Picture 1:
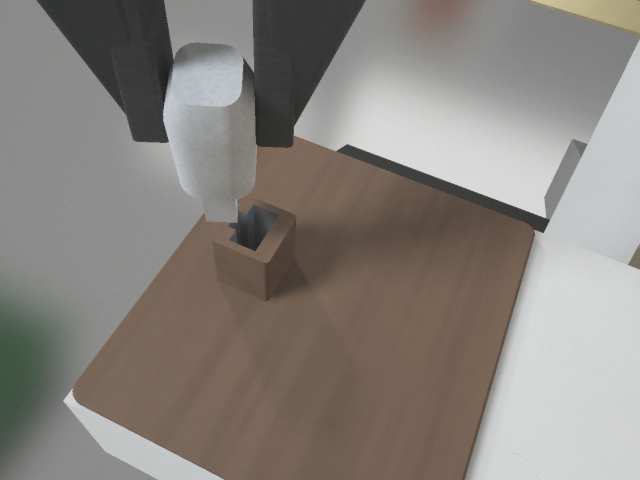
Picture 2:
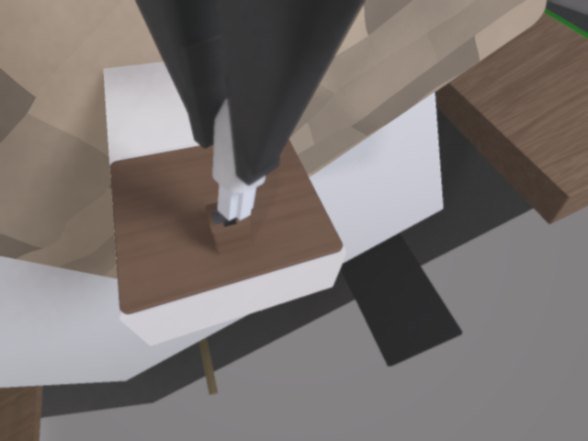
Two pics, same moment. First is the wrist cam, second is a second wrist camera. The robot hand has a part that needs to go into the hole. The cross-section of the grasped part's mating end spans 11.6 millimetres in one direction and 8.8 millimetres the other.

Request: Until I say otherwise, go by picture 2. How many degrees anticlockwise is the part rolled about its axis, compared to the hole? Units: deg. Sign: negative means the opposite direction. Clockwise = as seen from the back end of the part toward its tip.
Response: 26
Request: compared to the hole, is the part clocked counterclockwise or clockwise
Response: counterclockwise
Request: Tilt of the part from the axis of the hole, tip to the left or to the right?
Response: Left
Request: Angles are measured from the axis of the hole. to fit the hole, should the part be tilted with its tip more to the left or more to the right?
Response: right
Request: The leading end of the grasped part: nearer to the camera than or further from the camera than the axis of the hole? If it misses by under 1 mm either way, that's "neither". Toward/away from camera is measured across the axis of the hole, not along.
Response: Nearer
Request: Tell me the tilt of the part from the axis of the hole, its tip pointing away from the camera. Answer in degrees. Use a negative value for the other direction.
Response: -8
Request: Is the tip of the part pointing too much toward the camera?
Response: Yes
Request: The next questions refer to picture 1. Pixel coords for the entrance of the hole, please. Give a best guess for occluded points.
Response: [254, 227]
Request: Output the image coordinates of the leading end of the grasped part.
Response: [223, 198]
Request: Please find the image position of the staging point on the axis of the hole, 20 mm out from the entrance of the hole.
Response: [252, 168]
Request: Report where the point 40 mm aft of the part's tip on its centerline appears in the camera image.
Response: [208, 82]
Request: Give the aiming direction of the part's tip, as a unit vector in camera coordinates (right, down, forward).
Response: [-0.10, 0.38, 0.92]
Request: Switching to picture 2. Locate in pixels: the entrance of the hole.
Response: [227, 214]
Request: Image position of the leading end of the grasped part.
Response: [235, 209]
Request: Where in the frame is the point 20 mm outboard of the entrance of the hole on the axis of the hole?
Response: [221, 182]
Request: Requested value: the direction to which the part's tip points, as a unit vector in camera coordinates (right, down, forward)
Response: [-0.21, 0.70, 0.69]
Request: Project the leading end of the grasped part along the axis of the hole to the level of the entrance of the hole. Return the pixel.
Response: [237, 224]
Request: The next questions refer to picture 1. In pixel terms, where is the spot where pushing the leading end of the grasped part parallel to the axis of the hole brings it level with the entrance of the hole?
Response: [226, 225]
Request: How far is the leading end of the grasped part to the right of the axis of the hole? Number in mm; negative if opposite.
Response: -6.4
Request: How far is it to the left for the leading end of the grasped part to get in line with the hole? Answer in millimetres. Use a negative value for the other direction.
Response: -6.4
